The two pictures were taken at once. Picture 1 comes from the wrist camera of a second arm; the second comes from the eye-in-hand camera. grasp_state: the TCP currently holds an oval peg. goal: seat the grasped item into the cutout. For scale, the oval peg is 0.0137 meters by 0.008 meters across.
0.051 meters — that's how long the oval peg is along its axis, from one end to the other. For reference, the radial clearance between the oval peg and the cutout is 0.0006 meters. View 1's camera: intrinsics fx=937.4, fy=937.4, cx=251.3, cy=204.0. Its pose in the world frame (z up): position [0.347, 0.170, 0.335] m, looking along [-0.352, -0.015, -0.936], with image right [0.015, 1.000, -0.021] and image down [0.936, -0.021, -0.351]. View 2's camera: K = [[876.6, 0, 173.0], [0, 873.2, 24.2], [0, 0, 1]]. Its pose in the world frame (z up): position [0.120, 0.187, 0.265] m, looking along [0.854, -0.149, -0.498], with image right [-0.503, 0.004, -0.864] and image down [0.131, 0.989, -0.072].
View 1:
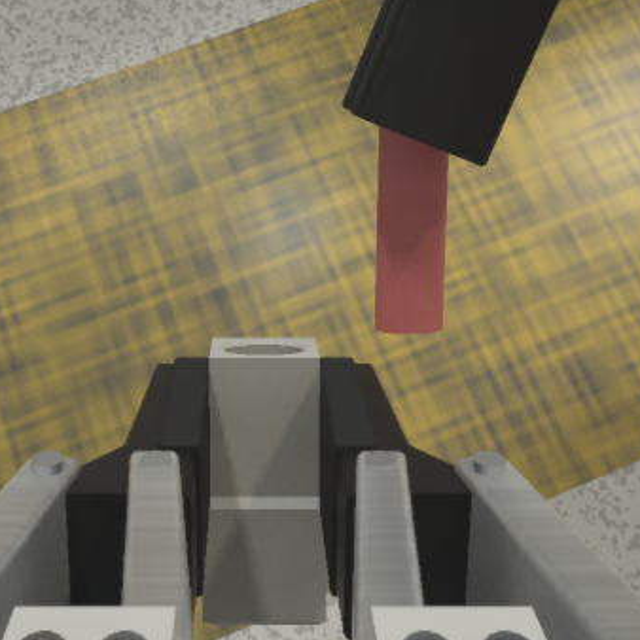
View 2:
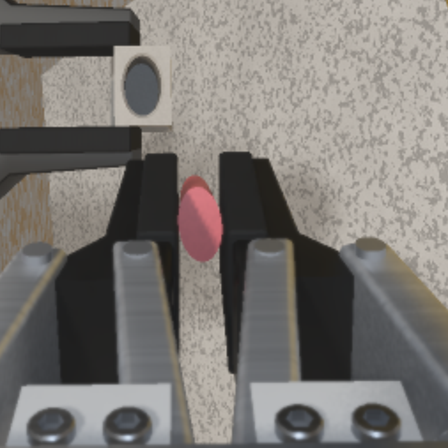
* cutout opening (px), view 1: (264, 347)
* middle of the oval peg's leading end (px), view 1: (408, 328)
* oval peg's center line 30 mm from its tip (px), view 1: (412, 179)
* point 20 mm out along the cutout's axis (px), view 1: (264, 240)
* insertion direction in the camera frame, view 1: [0.00, 0.99, 0.12]
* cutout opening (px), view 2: (142, 85)
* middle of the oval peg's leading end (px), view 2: (196, 203)
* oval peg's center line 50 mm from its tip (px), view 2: (199, 223)
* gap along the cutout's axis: 0.4 mm
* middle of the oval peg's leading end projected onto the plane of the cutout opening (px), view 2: (196, 203)
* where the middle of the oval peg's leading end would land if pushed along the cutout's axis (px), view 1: (408, 330)

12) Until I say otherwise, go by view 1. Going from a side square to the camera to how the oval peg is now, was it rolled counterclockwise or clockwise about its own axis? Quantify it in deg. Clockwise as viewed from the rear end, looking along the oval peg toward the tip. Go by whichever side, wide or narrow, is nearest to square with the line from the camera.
counterclockwise, 15°

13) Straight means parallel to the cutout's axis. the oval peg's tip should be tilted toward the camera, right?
yes

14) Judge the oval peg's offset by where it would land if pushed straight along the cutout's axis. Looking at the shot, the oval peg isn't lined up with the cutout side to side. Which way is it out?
Right

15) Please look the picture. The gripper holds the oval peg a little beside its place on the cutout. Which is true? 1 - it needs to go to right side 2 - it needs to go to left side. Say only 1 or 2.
2

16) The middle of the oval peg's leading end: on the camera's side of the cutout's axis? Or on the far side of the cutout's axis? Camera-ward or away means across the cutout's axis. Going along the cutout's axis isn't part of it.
far side

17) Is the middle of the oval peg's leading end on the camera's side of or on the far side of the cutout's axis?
far side

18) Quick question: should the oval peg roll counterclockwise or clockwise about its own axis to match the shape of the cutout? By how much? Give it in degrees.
clockwise, 5°
